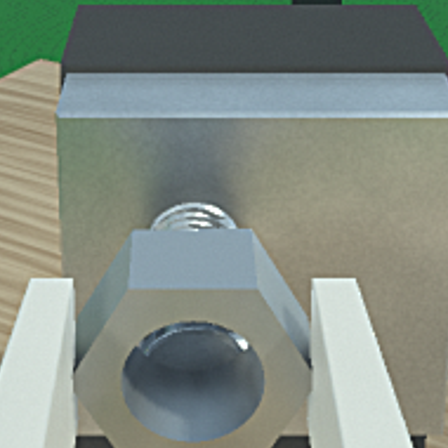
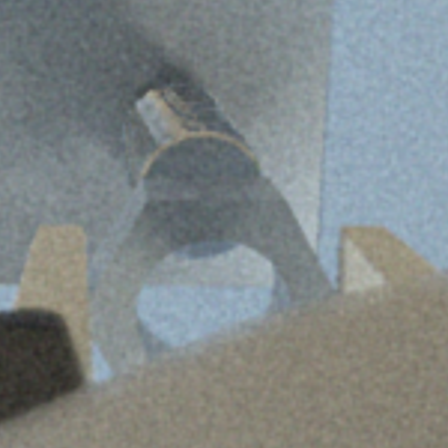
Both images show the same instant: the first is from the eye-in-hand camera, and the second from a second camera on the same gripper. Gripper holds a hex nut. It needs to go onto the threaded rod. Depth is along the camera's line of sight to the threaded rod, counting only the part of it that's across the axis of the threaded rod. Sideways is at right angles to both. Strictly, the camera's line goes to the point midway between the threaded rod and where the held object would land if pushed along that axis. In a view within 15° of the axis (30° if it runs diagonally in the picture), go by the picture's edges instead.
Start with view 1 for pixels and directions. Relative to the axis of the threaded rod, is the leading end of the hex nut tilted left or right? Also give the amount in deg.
0.5° left

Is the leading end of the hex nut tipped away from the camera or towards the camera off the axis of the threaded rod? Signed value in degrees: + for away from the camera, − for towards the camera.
-2.0

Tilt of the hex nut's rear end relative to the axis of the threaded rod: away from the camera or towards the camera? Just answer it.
Away

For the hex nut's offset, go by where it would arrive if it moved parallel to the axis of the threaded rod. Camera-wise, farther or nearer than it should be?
Nearer

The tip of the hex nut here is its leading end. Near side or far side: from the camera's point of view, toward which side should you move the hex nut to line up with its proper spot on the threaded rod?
Far side

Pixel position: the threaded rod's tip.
[194, 382]

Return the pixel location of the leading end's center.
[192, 316]

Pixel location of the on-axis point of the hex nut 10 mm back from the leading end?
[192, 363]

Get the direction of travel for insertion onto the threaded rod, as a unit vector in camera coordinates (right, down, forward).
[0.00, -0.30, 0.96]

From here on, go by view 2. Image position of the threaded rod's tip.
[201, 197]

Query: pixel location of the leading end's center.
[201, 283]

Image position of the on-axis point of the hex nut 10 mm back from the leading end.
[210, 306]

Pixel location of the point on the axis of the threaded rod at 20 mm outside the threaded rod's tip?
[221, 242]

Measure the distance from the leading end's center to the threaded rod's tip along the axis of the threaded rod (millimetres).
0.6

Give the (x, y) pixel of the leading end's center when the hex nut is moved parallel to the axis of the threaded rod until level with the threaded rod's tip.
[201, 281]

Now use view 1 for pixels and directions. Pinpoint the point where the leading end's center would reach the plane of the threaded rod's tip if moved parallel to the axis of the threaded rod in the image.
[192, 313]
